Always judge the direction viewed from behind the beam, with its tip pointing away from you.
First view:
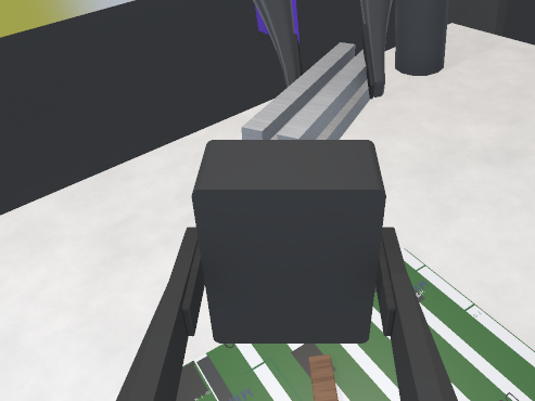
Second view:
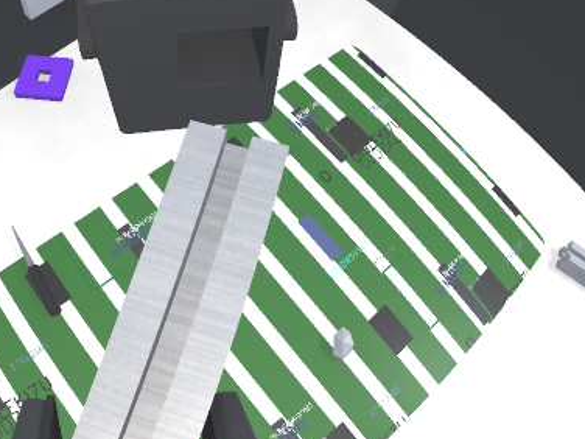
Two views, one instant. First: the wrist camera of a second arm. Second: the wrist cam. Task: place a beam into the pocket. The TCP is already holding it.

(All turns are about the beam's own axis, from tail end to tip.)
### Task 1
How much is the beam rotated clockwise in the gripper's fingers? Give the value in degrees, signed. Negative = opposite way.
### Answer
-10

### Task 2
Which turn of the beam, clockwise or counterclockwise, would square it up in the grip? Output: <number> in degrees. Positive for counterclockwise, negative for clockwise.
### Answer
-10

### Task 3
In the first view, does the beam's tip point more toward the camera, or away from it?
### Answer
toward
